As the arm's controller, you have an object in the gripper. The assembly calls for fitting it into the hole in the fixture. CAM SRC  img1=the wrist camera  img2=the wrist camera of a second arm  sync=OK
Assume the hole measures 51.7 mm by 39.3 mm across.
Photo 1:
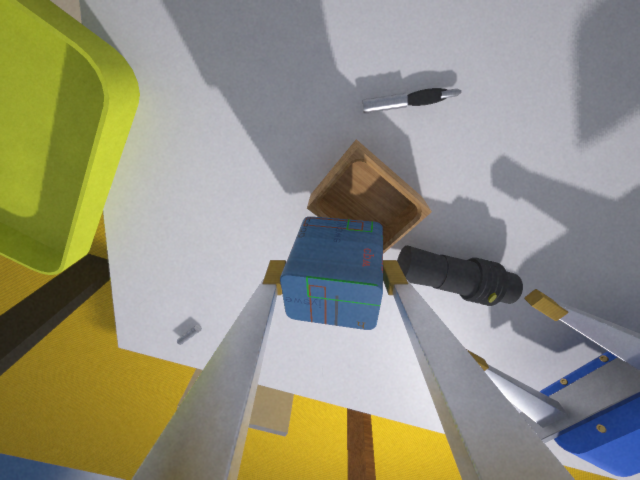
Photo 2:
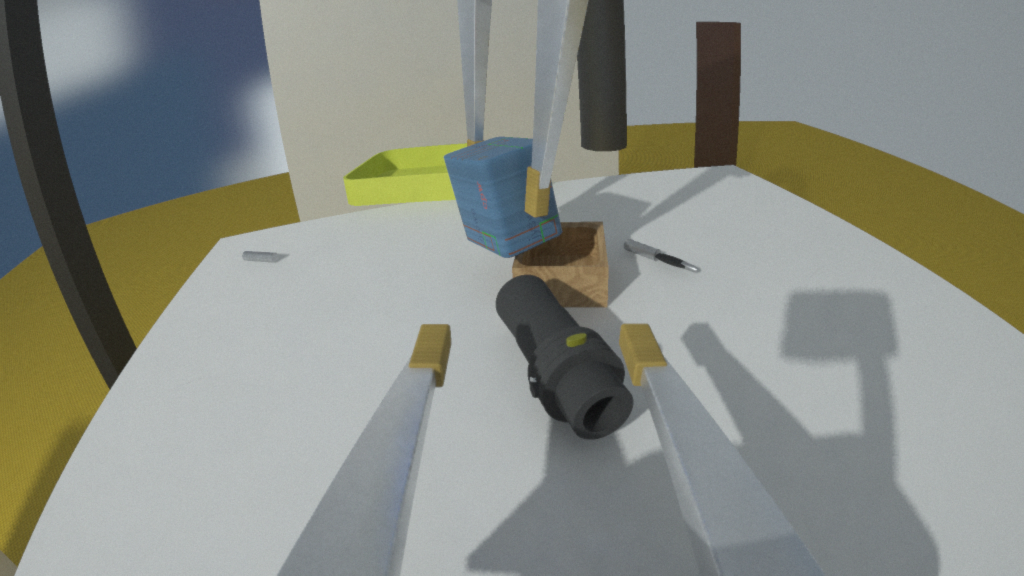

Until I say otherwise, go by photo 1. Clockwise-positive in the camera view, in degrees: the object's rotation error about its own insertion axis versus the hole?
-38.1°
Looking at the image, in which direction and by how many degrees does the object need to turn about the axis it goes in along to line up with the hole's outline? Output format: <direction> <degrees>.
clockwise 38.1
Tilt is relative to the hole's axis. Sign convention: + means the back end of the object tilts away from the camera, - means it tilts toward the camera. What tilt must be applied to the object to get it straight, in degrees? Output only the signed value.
-6.3
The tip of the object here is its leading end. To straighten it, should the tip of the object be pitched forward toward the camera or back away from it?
The tip should be pitched back away from the camera.
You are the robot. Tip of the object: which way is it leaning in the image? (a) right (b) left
a
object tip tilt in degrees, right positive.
6.6
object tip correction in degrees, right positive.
-6.6
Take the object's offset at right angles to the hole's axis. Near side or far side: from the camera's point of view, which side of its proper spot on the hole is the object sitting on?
Far side
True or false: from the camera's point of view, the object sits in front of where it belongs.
False
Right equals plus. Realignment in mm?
17.9 mm
